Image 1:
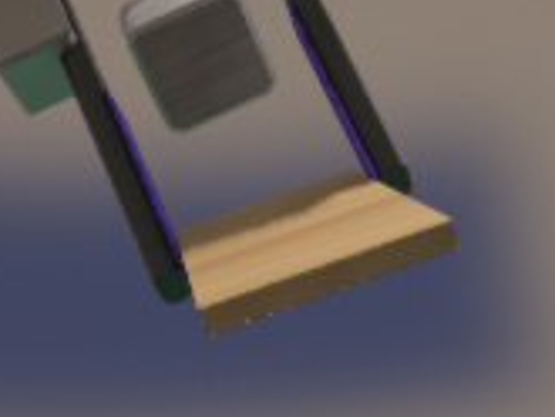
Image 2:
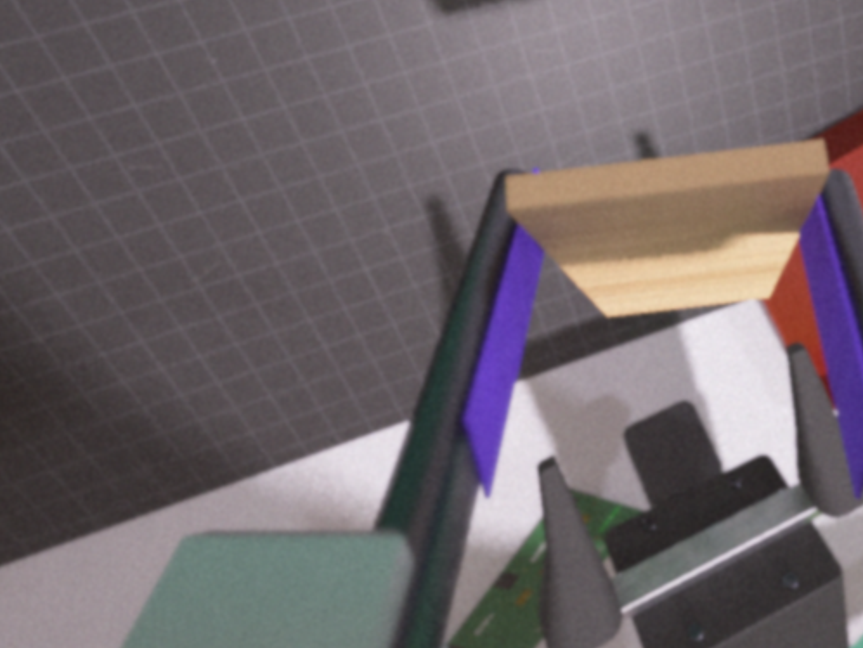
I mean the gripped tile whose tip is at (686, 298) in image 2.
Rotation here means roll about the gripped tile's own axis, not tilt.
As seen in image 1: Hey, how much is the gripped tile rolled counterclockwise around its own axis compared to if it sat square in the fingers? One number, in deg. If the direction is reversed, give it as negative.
-6
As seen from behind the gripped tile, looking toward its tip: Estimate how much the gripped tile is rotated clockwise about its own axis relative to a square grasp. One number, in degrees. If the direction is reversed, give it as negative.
-6
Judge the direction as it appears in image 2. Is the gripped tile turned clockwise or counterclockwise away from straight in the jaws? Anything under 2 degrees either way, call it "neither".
Counterclockwise
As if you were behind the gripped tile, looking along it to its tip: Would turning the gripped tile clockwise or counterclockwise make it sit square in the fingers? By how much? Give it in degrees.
Clockwise, 6 degrees
